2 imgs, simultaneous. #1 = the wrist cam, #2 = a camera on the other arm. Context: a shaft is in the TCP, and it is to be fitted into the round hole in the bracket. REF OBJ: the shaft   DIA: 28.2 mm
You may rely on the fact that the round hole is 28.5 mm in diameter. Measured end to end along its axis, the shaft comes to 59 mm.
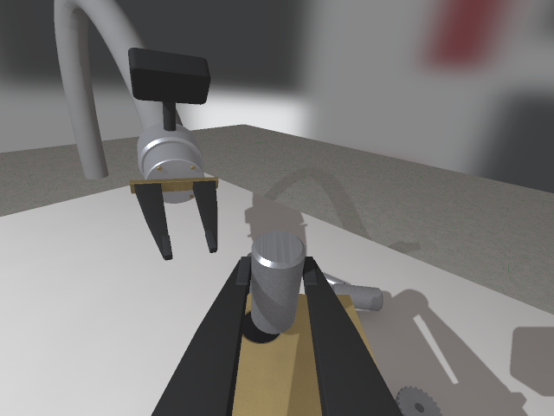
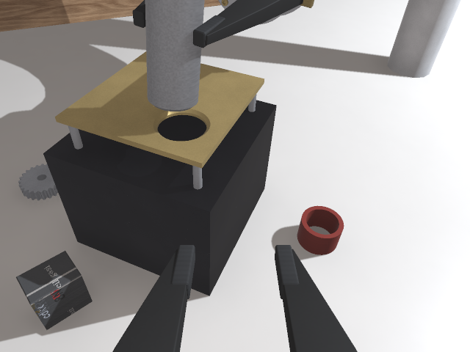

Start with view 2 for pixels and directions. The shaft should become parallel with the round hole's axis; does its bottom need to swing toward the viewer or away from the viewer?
Away

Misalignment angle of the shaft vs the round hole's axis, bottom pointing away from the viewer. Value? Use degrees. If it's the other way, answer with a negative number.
-6.0

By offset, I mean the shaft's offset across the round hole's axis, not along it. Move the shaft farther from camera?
No

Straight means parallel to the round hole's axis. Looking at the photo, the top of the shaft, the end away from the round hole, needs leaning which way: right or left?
left

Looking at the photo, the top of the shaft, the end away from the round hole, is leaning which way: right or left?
right

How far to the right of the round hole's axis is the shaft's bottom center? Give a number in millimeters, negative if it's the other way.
-4.2

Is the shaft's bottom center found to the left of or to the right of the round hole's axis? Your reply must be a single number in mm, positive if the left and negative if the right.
4.2
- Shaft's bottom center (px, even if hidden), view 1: (273, 314)
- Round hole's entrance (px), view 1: (261, 322)
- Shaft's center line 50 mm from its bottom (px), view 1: (277, 258)
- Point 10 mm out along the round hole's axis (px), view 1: (262, 311)
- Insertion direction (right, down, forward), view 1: [-0.07, 0.89, 0.45]
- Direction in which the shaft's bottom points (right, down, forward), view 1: [-0.06, 0.82, 0.56]
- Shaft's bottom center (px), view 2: (173, 101)
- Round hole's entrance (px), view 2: (182, 123)
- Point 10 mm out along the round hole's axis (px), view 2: (181, 109)
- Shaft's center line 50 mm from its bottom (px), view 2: (174, 7)
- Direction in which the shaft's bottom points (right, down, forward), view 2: [-0.12, 0.80, 0.59]
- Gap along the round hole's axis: 10.9 mm
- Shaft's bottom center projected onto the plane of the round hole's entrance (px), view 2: (174, 117)
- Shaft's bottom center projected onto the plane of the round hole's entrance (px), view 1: (272, 326)
